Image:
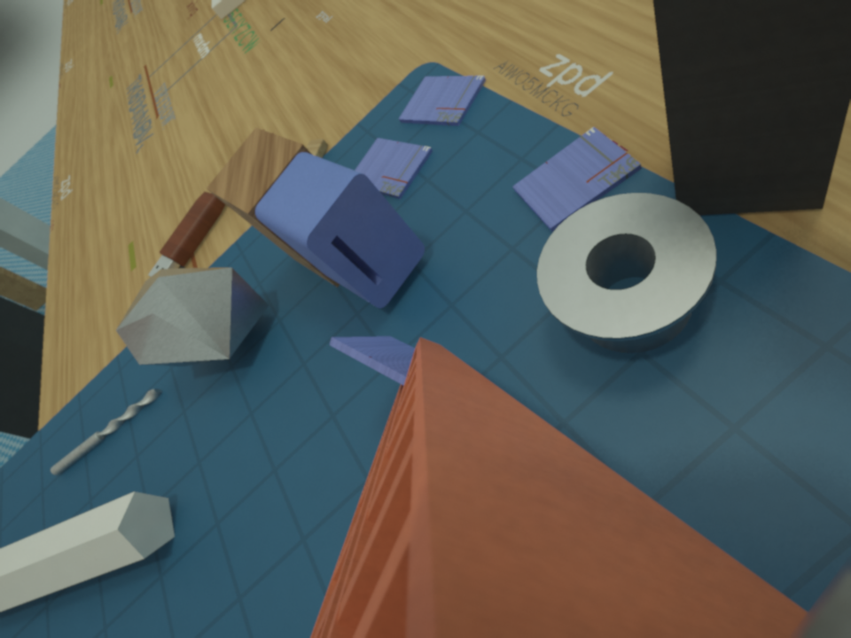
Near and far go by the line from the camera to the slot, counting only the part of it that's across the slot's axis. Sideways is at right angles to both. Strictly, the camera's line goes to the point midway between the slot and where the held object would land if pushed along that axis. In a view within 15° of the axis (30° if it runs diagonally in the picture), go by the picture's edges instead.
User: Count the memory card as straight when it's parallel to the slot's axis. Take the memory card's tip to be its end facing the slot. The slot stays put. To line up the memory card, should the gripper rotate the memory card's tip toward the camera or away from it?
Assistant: Rotate the tip 6° away from the camera.
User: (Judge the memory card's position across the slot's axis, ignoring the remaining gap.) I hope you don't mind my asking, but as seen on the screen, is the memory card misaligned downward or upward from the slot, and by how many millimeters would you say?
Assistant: Downward, 18 mm
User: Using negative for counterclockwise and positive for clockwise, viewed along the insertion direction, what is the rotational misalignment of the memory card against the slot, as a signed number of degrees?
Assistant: -24°
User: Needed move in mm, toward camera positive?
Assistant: -2 mm
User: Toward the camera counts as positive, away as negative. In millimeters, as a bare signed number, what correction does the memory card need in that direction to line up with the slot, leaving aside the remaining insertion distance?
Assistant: -2
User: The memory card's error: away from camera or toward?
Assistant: Toward the camera.
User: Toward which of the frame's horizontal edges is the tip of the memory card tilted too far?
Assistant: Toward the bottom edge
